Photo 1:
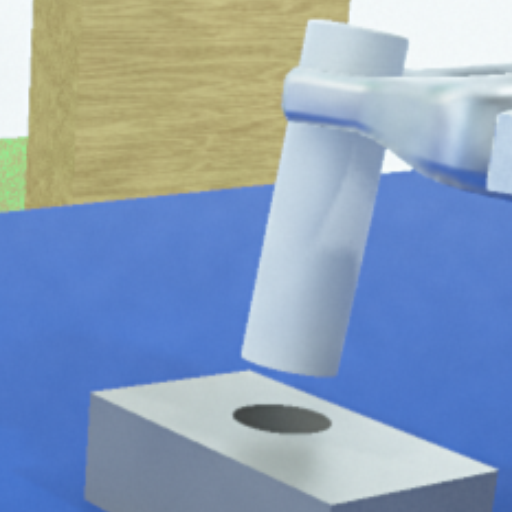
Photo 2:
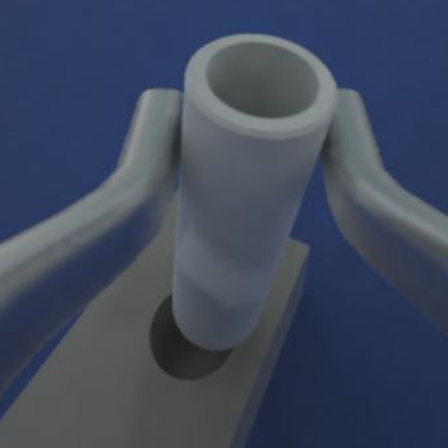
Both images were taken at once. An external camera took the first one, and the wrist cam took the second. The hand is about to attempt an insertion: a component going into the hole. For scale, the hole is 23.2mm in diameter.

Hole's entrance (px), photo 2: [193, 328]
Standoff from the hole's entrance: 11.1 mm
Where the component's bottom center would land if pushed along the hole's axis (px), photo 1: [284, 410]
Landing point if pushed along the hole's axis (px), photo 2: [219, 319]
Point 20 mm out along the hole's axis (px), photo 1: [290, 334]

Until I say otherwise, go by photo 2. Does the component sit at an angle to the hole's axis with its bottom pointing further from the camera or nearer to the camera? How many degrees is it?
Further, 5°

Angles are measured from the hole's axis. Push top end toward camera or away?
away
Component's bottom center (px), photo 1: [289, 364]
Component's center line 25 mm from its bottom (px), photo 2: [227, 249]

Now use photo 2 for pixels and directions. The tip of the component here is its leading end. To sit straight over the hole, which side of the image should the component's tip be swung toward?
Right

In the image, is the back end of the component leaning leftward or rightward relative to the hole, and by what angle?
Rightward, 7°
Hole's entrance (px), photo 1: [282, 418]
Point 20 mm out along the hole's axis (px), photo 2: [187, 289]
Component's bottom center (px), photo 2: [217, 298]

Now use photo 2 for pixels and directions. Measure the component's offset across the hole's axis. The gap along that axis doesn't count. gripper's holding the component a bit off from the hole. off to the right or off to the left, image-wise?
to the right

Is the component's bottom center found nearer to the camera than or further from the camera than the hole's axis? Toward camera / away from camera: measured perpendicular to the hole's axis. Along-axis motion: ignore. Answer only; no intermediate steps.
Further
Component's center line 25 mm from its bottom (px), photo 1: [311, 257]

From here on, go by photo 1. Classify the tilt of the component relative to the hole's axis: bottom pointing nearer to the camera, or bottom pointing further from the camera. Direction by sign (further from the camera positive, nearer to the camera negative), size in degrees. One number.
-6
